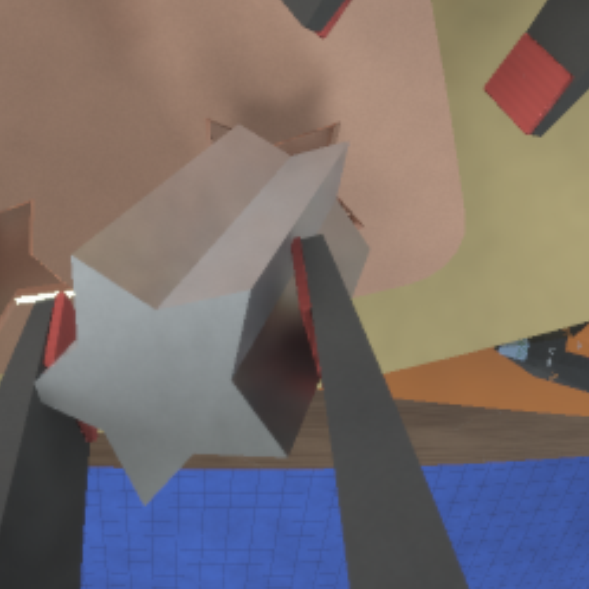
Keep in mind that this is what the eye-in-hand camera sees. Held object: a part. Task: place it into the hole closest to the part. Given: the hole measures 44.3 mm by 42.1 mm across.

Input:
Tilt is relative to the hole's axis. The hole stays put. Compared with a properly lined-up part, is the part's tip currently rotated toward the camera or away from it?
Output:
The tip is rotated 19° away from the camera.
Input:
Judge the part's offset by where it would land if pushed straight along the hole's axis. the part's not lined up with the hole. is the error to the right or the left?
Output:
to the right
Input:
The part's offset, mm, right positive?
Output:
3.8 mm
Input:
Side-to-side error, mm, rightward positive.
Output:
3.8 mm
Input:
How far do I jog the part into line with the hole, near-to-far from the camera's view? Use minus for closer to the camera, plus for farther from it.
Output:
+6.9 mm
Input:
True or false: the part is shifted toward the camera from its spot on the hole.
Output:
True
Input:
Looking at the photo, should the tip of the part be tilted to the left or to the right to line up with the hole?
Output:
To the left.
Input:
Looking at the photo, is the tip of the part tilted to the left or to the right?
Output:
To the right.
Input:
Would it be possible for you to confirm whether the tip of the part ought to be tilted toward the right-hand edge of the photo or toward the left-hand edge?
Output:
It ought to be tilted toward the left-hand edge.
